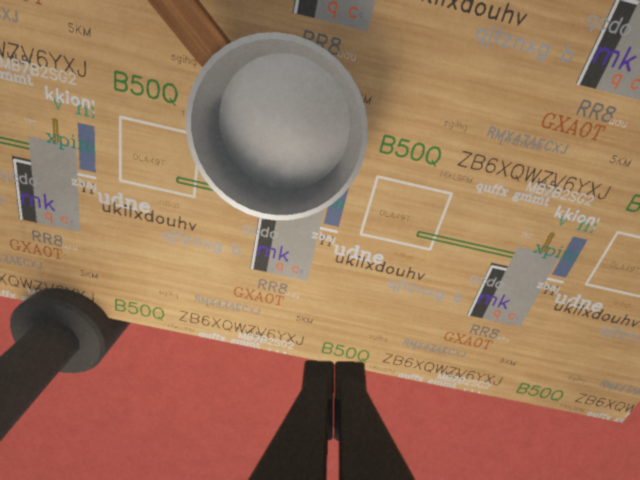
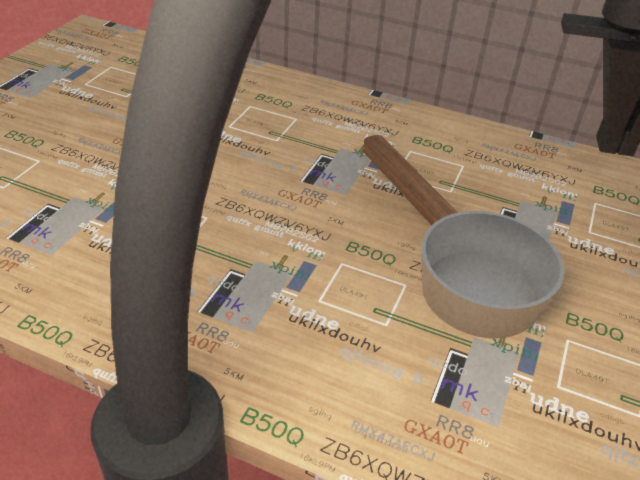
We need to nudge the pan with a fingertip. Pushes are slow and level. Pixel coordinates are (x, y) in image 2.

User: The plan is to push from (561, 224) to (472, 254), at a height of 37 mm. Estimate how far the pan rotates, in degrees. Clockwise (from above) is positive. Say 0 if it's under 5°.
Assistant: 0
